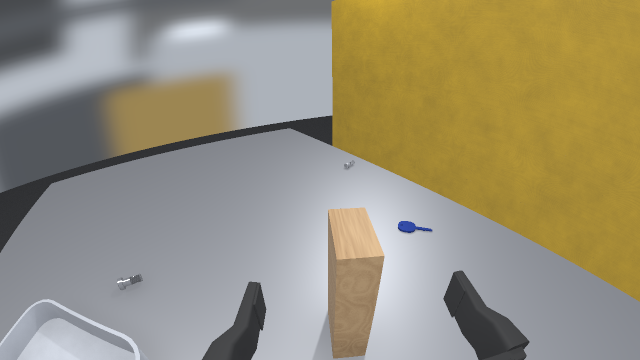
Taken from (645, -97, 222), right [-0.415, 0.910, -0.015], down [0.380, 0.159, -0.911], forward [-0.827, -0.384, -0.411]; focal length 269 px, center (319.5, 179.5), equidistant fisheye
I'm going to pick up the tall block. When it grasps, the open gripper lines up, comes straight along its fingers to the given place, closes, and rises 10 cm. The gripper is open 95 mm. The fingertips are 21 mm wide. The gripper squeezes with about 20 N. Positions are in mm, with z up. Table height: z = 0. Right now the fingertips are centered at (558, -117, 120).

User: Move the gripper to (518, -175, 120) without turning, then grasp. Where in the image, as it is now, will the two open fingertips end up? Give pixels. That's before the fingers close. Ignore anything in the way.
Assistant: (227, 227) and (366, 226)

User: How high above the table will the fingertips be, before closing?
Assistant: 120 mm

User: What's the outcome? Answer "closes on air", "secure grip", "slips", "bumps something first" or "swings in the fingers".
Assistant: bumps something first

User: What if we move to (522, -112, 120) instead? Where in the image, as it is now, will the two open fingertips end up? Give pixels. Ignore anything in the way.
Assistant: (305, 257) and (457, 247)

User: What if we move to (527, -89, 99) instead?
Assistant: (339, 300) and (481, 283)

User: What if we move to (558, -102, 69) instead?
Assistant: (298, 357) and (447, 342)

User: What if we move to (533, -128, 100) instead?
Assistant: (275, 285) and (426, 278)
